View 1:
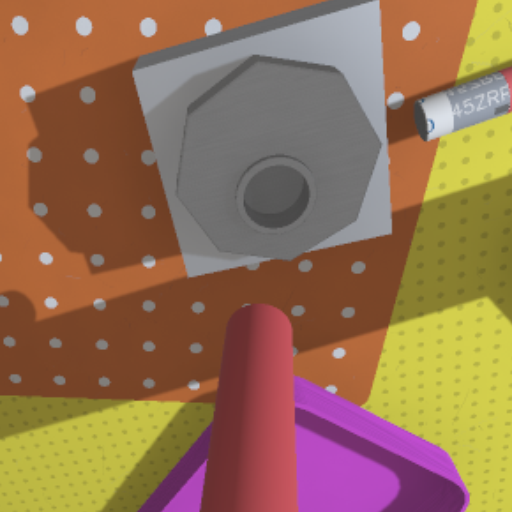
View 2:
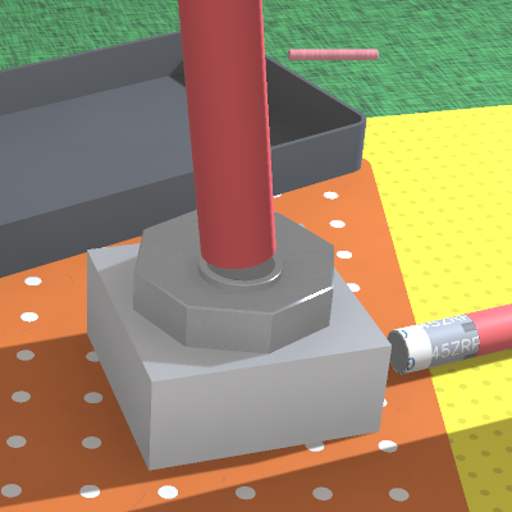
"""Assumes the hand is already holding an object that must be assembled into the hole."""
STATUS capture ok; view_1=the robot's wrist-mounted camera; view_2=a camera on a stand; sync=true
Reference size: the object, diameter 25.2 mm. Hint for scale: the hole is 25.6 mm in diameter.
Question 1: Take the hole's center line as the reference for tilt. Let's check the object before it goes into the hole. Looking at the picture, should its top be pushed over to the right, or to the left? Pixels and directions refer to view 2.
Right
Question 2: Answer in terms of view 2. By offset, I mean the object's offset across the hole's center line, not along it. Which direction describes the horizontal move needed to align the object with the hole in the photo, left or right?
Right
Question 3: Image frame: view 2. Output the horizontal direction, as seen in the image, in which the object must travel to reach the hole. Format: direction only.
right
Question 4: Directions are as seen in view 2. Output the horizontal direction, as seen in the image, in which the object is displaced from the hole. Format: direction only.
left
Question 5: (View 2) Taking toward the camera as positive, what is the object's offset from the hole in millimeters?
42.8 mm
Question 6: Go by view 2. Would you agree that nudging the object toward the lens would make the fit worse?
Yes
